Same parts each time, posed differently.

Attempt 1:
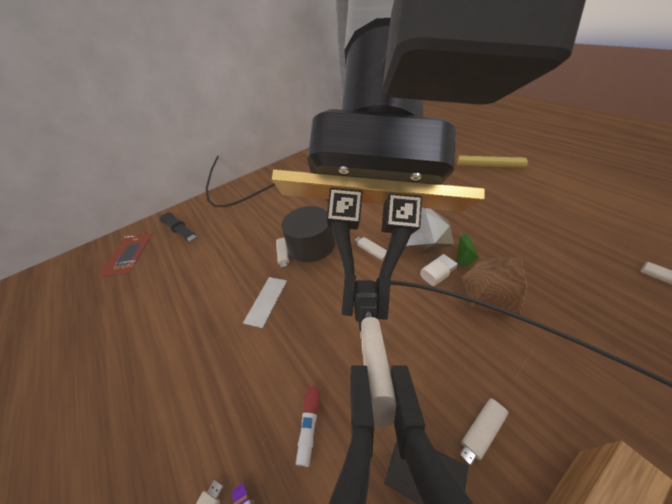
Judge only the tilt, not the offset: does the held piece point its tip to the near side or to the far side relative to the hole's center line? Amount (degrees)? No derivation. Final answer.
0°

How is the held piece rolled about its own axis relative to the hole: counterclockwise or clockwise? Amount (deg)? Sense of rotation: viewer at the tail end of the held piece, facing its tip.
0°

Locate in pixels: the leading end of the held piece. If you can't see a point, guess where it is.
[368, 319]

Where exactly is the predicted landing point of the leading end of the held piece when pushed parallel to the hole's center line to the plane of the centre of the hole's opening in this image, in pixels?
[368, 319]

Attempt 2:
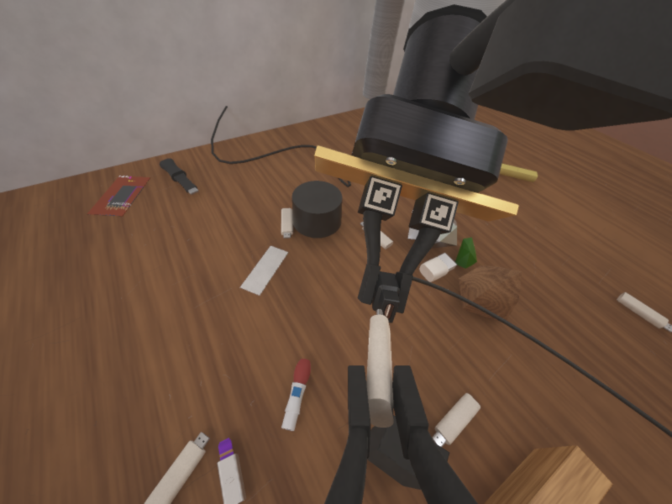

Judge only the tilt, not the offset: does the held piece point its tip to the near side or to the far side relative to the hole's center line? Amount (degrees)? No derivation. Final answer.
3° to the far side

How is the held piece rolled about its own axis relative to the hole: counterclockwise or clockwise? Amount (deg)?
22° counterclockwise

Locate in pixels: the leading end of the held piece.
[380, 316]

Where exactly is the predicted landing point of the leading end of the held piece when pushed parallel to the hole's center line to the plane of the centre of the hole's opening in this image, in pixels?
[378, 307]

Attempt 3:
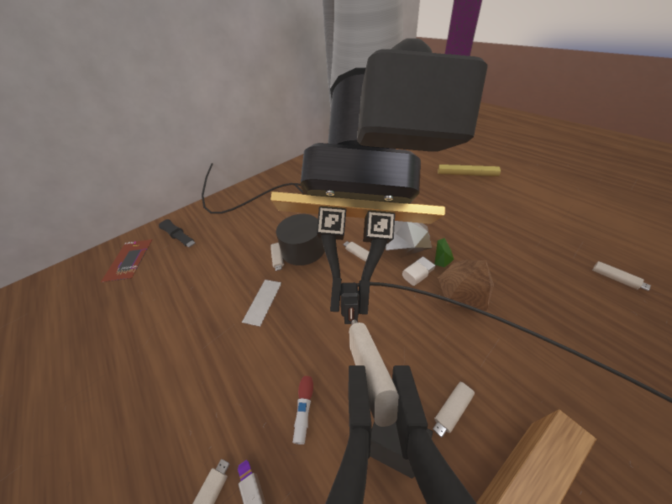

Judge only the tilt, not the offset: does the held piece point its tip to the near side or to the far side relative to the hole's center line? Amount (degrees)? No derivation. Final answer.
5° to the far side

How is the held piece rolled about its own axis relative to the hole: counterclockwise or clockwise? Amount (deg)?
0°

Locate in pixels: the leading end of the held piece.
[354, 327]

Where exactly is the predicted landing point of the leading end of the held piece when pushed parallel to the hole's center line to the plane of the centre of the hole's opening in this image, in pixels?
[350, 297]

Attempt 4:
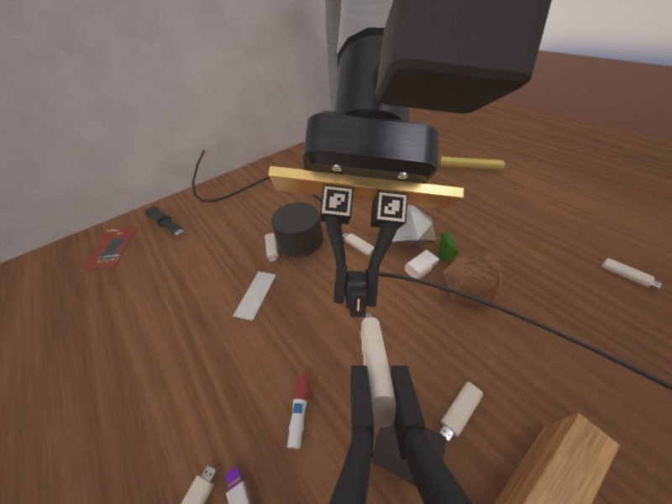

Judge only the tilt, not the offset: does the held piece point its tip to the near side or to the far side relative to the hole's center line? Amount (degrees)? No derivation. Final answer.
1° to the far side

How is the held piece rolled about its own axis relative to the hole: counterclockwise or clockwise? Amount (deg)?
2° counterclockwise

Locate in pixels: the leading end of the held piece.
[368, 319]

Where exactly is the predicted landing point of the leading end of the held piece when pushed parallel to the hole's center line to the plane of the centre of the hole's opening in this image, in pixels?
[364, 304]
